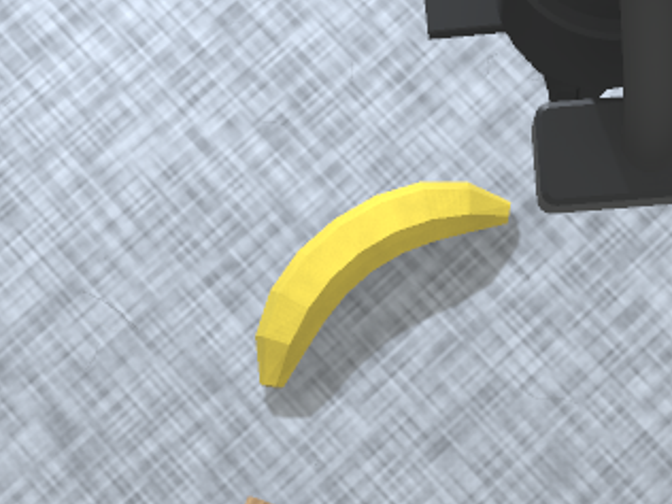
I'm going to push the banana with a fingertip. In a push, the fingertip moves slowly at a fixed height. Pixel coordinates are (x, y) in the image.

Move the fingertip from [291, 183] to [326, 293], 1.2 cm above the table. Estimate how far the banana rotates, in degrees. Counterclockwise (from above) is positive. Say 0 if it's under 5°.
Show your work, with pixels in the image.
In the image, it goes mostly down.
The center of mass is at [362, 257].
The push's line passes left of the center of mass.
Pushing down, left of the center of mass, turns it counterclockwise.
Answer: 28
